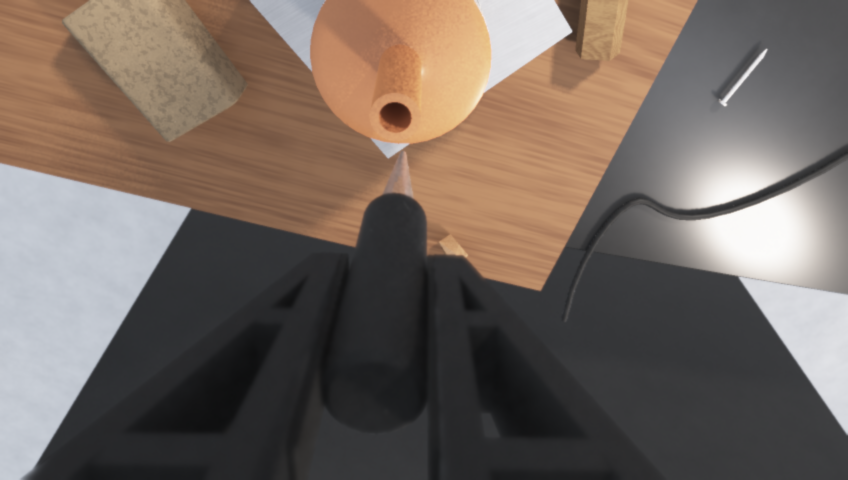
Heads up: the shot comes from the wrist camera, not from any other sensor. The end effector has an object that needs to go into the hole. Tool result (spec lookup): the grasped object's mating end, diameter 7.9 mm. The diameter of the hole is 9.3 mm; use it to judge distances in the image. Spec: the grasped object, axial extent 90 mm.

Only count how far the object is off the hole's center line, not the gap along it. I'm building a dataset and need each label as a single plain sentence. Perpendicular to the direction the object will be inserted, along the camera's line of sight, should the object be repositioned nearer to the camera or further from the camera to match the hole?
It should be repositioned further from the camera.
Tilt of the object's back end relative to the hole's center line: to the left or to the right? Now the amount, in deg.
1.1° left
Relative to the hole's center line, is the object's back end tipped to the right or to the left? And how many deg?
1.1° left
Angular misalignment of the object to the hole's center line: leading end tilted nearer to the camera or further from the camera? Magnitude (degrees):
10.6° further
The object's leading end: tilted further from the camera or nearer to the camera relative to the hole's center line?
Further
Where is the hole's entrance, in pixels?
(395, 117)
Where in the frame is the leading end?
(402, 154)
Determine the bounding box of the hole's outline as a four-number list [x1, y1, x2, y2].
[378, 101, 411, 132]
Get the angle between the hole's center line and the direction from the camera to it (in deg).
23.9
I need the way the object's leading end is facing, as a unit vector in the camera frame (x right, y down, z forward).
[0.00, -0.42, 0.91]
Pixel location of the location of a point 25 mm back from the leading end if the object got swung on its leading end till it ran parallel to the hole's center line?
(399, 208)
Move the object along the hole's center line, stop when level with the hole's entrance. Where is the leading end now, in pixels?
(405, 113)
